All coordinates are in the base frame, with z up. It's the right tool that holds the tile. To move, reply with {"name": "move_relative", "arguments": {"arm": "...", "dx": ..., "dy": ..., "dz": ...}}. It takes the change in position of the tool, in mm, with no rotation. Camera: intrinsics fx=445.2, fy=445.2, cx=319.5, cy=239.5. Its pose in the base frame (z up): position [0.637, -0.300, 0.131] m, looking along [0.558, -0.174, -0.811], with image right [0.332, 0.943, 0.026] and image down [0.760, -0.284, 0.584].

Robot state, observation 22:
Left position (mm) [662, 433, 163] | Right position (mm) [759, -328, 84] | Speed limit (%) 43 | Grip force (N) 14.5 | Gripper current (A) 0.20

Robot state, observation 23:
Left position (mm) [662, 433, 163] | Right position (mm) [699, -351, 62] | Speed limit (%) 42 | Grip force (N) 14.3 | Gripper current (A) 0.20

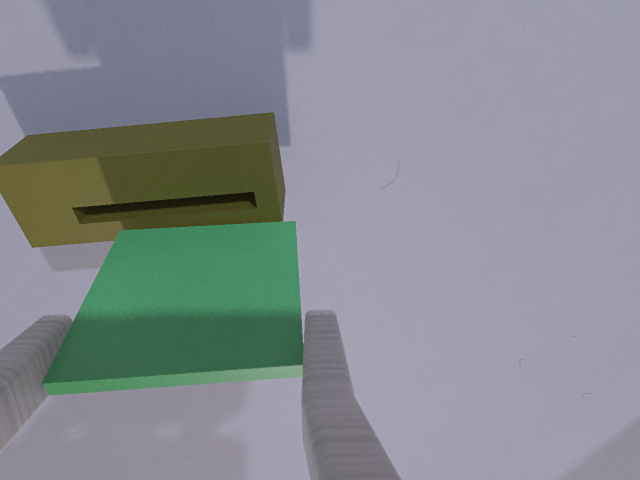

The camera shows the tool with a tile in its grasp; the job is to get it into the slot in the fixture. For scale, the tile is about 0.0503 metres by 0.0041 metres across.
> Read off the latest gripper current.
0.20 A
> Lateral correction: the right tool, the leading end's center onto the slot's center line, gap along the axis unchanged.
{"name": "move_relative", "arguments": {"arm": "right", "dx": -11, "dy": -9, "dz": 0}}
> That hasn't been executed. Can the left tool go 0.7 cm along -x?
{"name": "move_relative", "arguments": {"arm": "left", "dx": -7, "dy": 0, "dz": 0}}
